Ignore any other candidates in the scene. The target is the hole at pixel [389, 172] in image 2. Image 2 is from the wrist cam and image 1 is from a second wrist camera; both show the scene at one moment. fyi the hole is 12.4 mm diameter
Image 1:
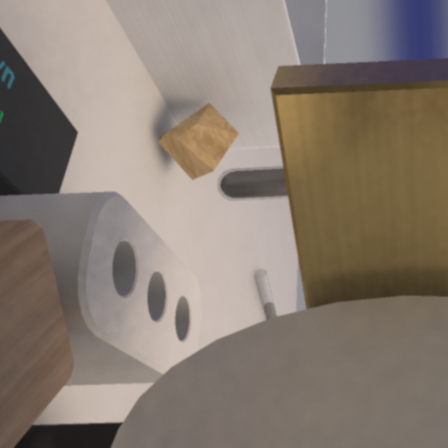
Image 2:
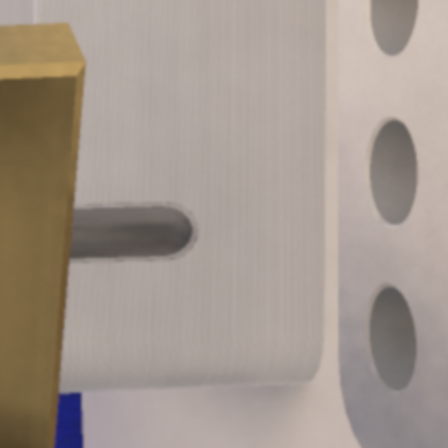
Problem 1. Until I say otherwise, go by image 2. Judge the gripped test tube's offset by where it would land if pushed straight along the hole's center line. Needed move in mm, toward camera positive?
27.1 mm
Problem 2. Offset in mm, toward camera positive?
-27.1 mm
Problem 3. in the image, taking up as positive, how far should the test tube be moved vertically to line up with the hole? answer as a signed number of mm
+6.4 mm
